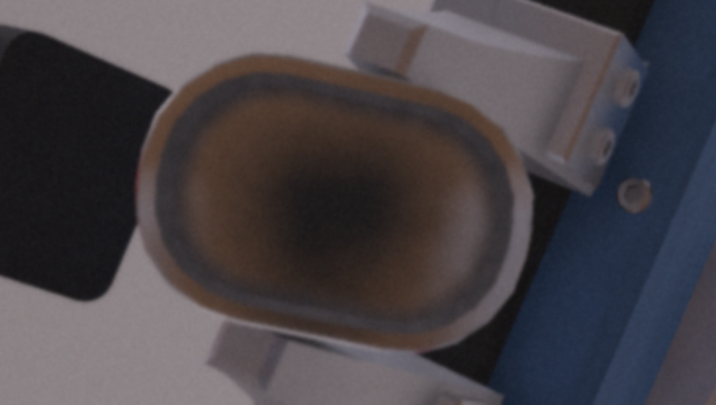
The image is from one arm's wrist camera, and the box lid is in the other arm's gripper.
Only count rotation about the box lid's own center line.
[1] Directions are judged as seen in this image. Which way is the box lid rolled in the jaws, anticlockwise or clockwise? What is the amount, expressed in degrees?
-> Anticlockwise, 12 degrees
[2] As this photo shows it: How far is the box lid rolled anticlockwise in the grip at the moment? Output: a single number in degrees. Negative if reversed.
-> 12
